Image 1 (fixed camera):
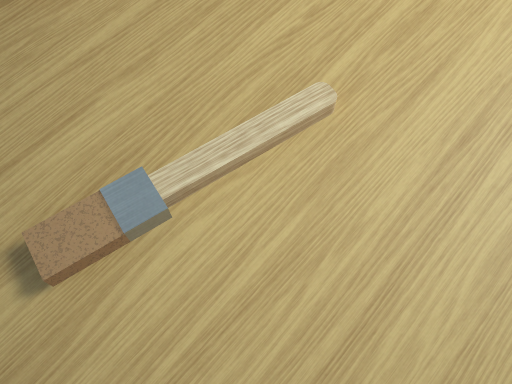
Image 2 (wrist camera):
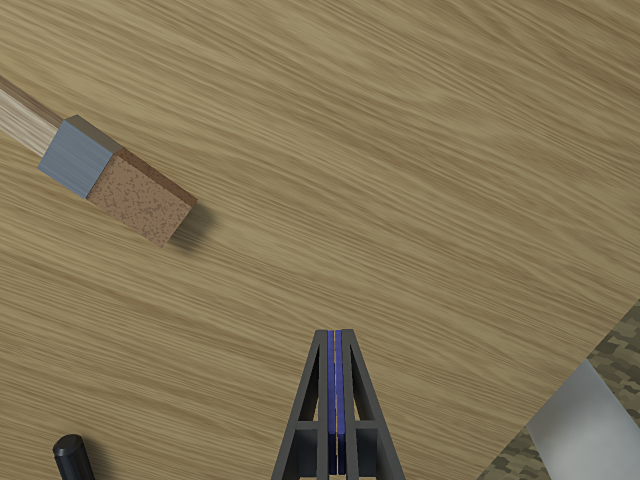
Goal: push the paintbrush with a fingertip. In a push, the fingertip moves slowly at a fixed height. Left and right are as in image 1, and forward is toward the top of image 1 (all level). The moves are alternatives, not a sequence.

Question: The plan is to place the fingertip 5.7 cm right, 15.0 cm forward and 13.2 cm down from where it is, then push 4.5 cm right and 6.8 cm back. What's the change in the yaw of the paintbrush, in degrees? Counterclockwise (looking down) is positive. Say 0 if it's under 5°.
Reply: 33

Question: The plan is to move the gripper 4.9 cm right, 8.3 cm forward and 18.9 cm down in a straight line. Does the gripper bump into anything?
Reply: Yes.

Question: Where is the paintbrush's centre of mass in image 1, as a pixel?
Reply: [177, 180]

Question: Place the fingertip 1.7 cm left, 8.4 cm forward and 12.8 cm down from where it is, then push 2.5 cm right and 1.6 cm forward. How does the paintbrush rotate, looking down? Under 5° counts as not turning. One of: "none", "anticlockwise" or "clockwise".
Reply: none

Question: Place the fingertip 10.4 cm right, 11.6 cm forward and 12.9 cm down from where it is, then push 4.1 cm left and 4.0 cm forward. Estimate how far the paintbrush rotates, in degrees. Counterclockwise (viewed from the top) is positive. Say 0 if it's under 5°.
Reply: 29

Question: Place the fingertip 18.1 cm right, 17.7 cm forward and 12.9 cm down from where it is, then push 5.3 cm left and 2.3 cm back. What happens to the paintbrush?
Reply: It slides along with almost no turn.
